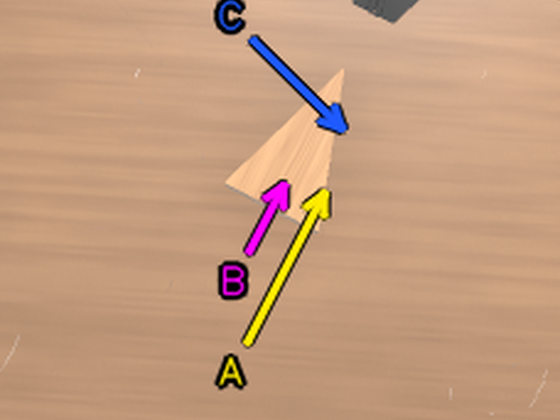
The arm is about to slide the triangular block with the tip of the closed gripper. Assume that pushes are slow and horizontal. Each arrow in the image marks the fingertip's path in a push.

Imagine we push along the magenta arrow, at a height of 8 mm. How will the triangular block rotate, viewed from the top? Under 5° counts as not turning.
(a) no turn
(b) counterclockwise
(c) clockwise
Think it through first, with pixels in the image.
The push goes from [249, 251] to [284, 185].
In the image, it goes mostly up.
The center of mass is at [295, 162].
The push's line passes through the center of mass.
Pushing up, through the center of mass, slides it with almost no turn.
Answer: a
